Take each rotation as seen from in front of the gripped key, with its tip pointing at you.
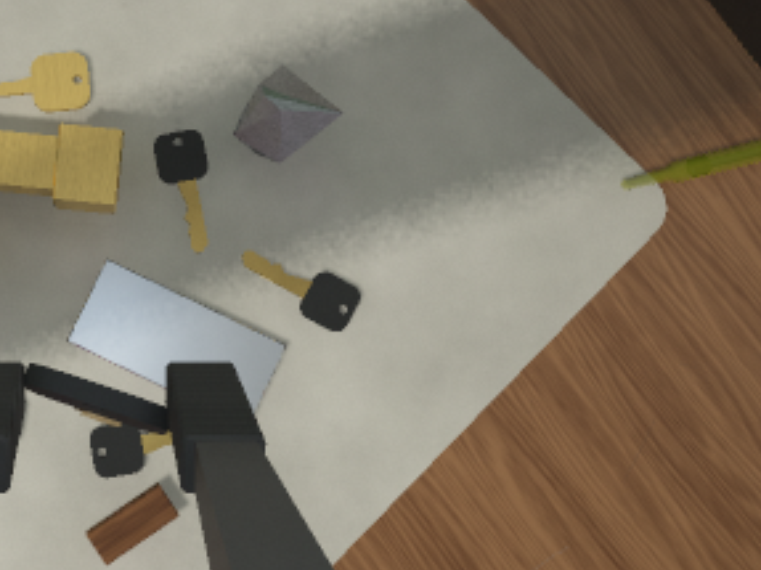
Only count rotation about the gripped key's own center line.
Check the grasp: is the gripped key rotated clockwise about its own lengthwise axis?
no

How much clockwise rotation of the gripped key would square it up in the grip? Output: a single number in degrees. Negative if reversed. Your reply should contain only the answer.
+18
